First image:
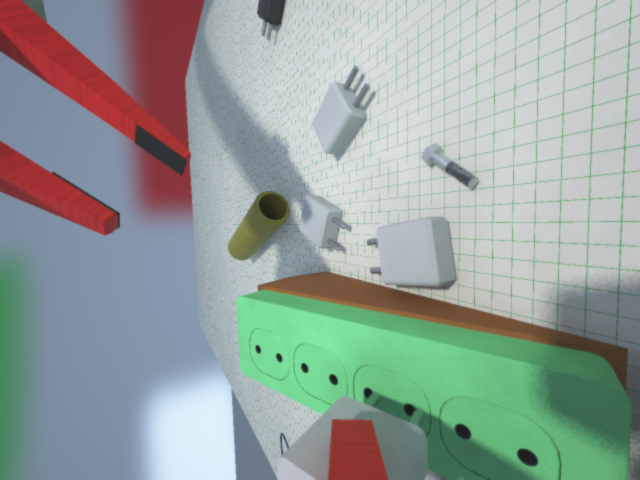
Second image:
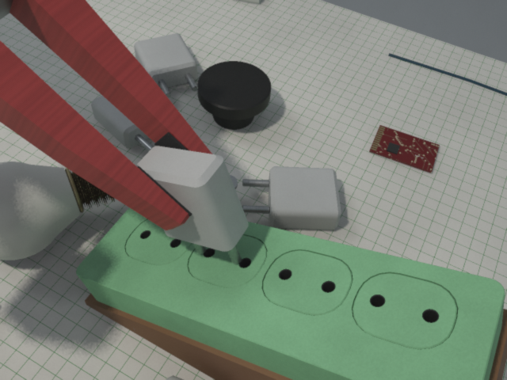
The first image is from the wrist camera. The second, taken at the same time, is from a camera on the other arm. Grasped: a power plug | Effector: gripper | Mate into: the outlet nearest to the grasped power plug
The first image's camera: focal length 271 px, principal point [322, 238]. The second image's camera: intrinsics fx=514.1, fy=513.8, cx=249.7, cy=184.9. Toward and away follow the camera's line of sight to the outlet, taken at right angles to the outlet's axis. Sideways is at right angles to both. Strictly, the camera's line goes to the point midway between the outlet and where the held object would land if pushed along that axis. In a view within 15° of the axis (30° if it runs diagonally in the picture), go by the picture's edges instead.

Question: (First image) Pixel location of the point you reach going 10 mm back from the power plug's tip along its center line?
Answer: [387, 419]
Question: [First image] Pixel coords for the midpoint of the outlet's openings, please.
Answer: [388, 401]
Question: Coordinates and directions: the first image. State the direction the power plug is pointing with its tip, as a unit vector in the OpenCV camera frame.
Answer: [0.60, -0.07, 0.80]
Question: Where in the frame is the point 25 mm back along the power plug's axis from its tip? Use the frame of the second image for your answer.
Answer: [200, 216]
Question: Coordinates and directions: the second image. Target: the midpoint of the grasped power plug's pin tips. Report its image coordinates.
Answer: [219, 255]
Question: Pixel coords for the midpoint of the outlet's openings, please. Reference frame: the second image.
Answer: [226, 257]
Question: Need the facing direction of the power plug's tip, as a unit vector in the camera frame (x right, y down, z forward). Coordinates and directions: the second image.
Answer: [0.26, 0.73, 0.63]
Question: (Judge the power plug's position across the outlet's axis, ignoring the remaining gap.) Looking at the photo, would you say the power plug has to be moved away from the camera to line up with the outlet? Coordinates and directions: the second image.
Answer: No
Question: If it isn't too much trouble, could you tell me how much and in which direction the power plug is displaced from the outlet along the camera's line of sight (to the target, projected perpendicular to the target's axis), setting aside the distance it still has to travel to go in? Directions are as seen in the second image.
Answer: 3 mm away from the camera
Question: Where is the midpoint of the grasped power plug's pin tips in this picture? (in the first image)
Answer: [396, 404]
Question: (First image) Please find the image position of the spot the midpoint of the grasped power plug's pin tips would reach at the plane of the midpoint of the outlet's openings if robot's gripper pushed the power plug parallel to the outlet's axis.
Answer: [397, 404]
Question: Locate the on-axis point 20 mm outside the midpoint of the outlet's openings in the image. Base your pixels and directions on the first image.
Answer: [366, 430]
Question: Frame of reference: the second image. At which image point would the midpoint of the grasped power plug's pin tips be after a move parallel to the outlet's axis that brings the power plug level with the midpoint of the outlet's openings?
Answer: [219, 256]
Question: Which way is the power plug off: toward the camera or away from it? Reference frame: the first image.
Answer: Toward the camera, 2 mm.
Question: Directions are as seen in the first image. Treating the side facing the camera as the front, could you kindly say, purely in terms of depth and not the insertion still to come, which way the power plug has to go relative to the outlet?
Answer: Toward the back
